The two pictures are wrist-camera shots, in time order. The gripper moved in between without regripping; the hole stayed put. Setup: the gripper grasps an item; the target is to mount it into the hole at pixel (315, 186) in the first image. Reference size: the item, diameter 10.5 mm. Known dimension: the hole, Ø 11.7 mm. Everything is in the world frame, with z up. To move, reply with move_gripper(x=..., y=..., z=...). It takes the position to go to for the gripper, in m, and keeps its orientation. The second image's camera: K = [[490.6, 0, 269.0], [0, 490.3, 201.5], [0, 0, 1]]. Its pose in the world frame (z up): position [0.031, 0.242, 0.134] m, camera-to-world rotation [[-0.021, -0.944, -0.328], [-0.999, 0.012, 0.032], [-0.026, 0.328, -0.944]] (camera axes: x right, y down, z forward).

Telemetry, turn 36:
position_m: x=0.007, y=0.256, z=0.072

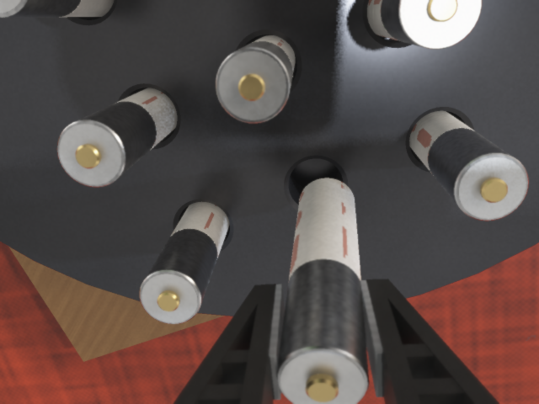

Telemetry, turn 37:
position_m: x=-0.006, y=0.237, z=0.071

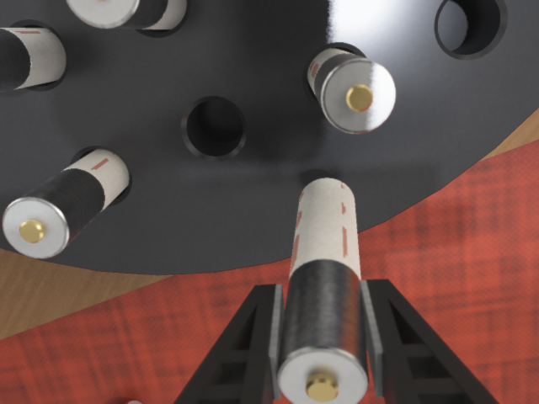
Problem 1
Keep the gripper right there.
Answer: move_gripper(x=-0.006, y=0.237, z=0.071)
